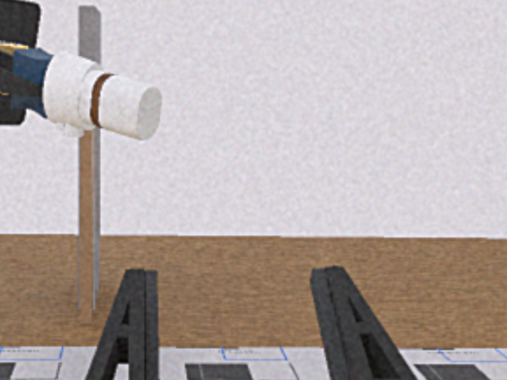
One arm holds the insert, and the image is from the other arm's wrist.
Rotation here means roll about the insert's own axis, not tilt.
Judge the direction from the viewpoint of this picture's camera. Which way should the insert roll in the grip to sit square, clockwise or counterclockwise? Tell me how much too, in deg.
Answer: clockwise, 8 degrees
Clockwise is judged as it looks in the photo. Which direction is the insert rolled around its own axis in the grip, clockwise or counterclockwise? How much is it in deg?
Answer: counterclockwise, 8 degrees
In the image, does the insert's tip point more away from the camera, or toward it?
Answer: toward
